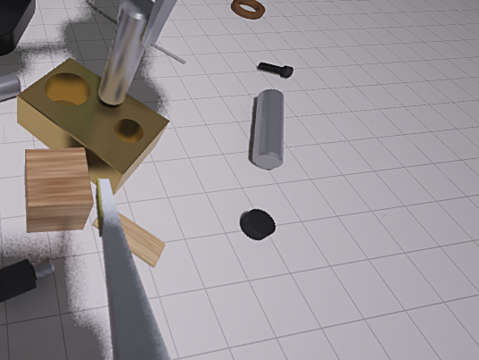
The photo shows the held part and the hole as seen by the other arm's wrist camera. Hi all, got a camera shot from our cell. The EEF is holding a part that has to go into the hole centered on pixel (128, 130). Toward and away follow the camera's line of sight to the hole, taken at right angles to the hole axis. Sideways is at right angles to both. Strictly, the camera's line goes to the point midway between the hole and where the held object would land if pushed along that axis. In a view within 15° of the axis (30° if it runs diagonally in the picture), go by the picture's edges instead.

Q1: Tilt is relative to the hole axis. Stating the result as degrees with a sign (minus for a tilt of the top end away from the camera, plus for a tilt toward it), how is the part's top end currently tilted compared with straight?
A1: +4°

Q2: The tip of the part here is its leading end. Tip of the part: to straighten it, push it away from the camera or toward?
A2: Toward

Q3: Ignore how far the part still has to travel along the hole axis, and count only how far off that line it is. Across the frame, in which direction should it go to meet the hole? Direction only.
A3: right

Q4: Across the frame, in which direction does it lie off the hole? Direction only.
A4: left

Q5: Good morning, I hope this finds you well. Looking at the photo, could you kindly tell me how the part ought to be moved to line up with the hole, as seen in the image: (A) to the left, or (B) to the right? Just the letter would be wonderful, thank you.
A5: B

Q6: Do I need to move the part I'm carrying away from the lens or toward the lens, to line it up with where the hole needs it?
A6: I need to move it toward the lens.

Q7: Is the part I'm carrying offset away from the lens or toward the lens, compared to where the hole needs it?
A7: It's offset away from the lens.

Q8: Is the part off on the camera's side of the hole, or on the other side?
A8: the other side
